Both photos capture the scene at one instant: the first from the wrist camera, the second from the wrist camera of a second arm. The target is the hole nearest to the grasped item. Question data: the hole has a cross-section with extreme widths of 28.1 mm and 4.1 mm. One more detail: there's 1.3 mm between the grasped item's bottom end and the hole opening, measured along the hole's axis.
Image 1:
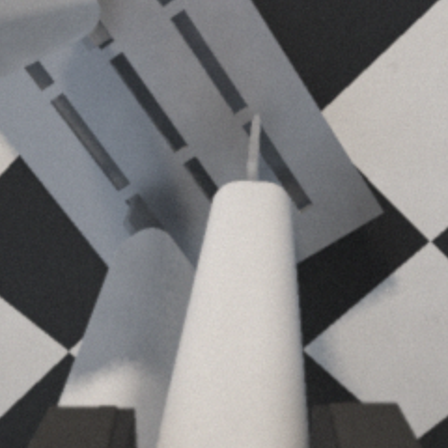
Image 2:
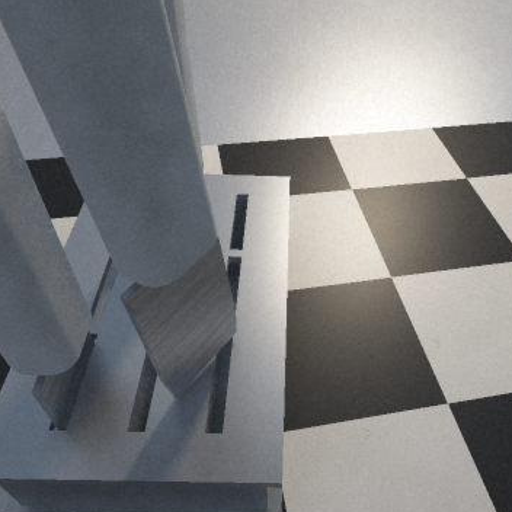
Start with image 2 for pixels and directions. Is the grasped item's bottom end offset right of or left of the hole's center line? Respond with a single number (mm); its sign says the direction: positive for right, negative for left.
-2.4

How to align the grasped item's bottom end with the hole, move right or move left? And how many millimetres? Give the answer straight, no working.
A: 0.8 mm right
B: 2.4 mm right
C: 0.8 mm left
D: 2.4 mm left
B

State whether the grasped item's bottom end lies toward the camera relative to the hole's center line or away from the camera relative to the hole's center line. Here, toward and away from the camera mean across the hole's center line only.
away

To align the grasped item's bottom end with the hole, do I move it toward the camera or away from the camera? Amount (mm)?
5.5 mm toward

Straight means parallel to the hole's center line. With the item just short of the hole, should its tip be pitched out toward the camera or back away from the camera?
Back away from the camera

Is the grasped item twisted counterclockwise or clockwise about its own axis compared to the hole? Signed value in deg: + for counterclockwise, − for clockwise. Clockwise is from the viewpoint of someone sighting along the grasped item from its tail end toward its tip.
-33
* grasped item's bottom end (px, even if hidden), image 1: [256, 161]
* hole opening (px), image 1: [278, 166]
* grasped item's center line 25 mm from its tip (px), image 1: [253, 201]
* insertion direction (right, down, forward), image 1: [-0.01, -0.29, 0.96]
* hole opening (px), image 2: [219, 381]
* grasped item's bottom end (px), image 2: [206, 362]
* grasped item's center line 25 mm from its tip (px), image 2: [183, 295]
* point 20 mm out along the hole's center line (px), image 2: [212, 332]
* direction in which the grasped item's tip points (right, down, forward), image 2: [0.06, 0.65, 0.76]
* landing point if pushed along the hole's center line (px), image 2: [207, 365]
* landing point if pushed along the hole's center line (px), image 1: [256, 159]

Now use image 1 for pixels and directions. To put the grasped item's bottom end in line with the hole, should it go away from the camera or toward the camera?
away

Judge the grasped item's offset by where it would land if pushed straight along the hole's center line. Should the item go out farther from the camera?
Yes

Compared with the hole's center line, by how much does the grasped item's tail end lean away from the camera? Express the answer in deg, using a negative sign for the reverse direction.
1

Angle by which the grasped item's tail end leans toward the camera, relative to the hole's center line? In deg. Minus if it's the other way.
-1
